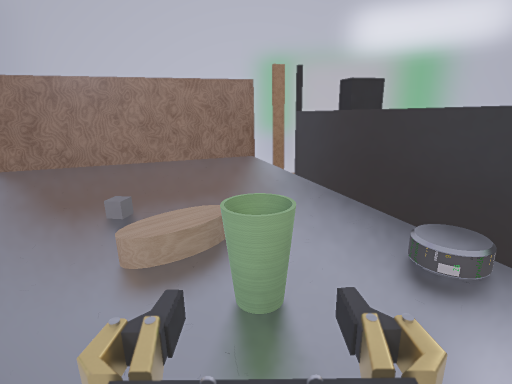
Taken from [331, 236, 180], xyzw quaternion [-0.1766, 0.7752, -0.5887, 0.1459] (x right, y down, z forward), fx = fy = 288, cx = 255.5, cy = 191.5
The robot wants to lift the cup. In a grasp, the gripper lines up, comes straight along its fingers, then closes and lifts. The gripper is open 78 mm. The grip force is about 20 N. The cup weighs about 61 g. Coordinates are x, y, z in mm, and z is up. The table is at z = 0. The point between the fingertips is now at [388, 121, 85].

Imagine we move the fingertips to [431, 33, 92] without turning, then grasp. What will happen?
It slips out as the fingers close.

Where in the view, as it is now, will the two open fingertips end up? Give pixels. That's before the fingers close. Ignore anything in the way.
[212, 222] and [305, 221]

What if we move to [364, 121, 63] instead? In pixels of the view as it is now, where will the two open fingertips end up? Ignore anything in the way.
[225, 354] and [382, 352]

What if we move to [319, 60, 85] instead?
[343, 275] and [474, 273]

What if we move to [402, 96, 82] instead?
[193, 278] and [320, 276]

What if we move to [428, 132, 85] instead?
[112, 295] and [255, 293]

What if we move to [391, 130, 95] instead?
[165, 294] and [326, 292]

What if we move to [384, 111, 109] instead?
[198, 254] and [349, 252]

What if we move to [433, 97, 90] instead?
[153, 257] and [272, 256]

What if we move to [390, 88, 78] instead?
[217, 281] and [342, 279]
